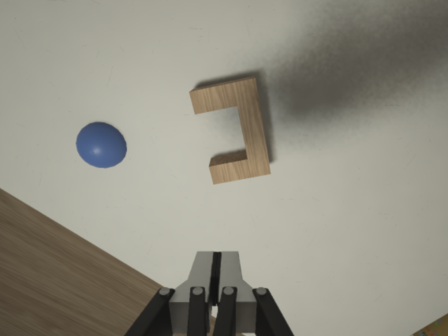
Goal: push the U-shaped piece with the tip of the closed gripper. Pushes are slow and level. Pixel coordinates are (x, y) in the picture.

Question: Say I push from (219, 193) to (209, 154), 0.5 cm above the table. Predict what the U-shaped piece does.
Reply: It slides, and turns clockwise by about 20° (seen from above).
